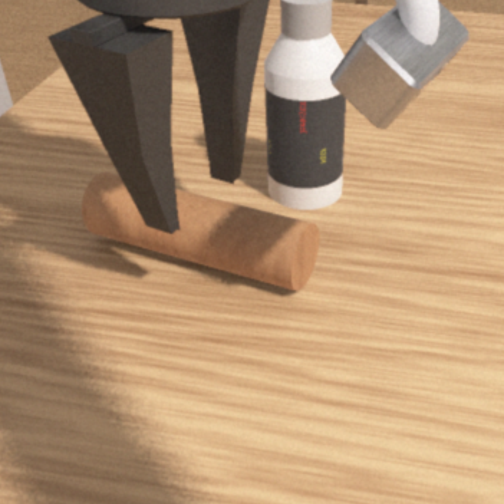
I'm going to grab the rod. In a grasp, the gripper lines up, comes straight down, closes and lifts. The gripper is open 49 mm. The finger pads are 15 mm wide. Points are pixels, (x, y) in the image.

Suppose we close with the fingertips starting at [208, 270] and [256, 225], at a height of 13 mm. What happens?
It's held firmly, and lifts cleanly.
